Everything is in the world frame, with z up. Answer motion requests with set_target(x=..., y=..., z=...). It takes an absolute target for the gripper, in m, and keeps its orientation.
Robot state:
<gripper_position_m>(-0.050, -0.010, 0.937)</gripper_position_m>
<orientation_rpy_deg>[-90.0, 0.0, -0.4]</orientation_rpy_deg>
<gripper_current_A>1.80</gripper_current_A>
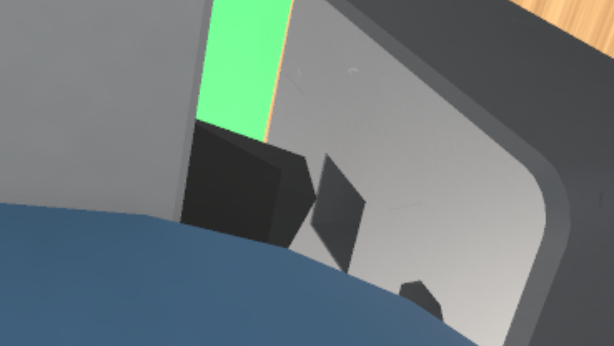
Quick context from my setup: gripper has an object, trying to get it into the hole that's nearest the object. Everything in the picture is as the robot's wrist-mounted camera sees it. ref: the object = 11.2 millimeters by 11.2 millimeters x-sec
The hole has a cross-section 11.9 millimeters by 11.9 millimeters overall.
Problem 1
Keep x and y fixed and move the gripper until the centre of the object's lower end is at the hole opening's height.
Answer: set_target(x=-0.050, y=-0.010, z=0.931)
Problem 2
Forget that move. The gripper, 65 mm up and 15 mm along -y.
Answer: set_target(x=-0.050, y=-0.025, z=1.002)
